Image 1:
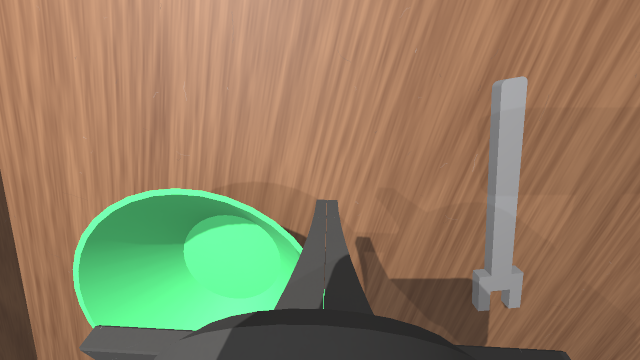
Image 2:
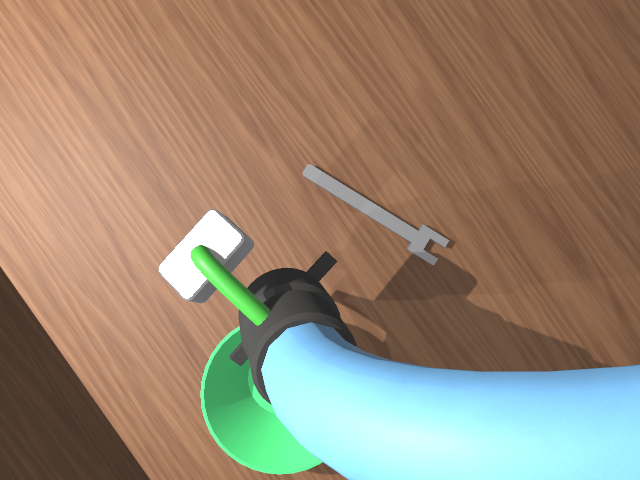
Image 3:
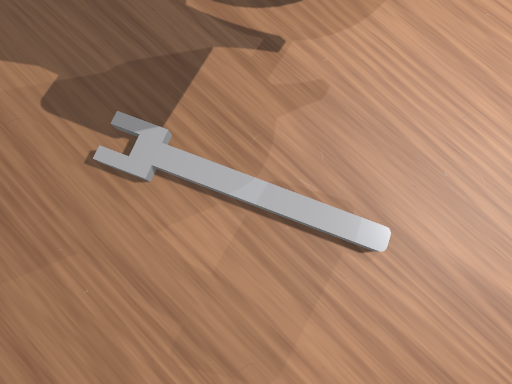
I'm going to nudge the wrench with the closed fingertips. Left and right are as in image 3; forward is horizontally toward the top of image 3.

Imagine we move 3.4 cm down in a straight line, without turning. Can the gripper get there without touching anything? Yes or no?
Yes
